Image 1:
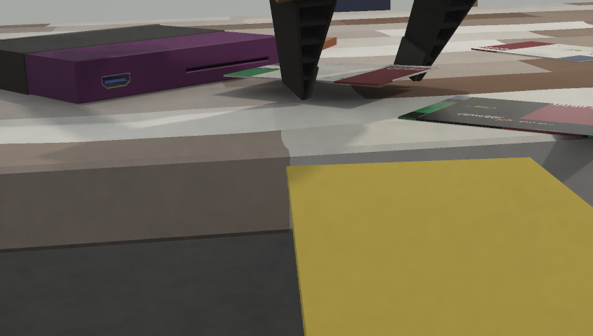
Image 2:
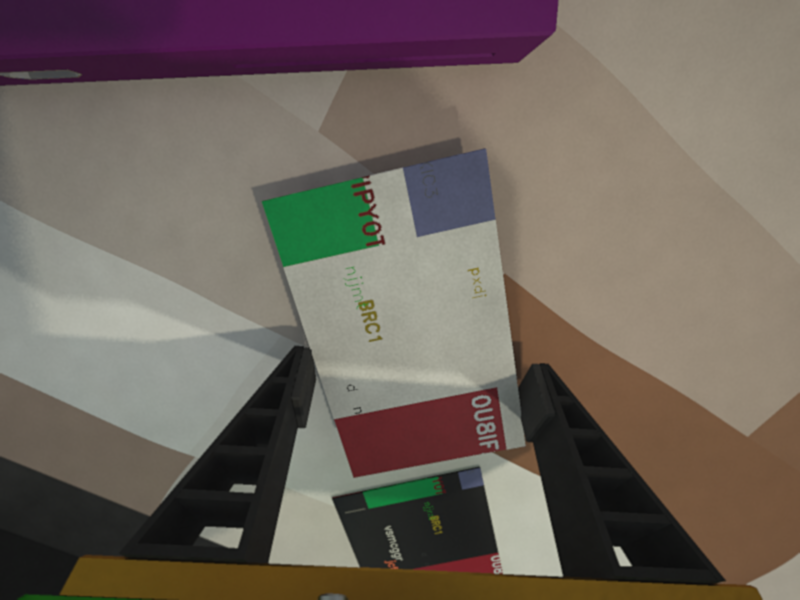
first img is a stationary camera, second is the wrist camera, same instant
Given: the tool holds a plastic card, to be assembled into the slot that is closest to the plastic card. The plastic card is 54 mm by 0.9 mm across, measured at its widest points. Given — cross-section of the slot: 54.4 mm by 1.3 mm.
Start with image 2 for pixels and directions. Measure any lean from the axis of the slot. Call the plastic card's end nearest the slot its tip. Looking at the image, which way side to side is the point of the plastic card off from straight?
Left
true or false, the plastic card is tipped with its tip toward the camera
false
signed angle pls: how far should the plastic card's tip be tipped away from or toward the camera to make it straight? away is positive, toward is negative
-1.6°
